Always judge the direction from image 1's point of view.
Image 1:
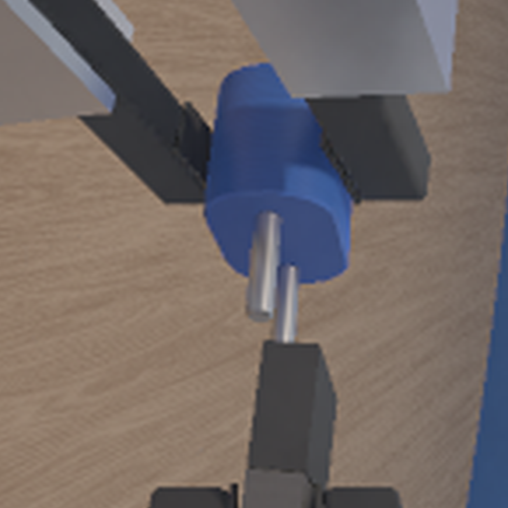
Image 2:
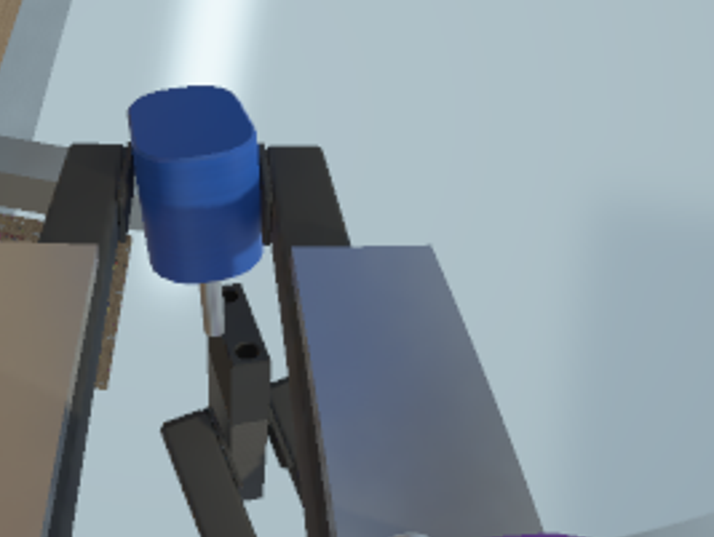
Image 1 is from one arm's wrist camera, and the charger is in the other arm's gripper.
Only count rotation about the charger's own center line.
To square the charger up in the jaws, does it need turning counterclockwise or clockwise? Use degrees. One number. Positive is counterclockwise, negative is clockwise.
9.2
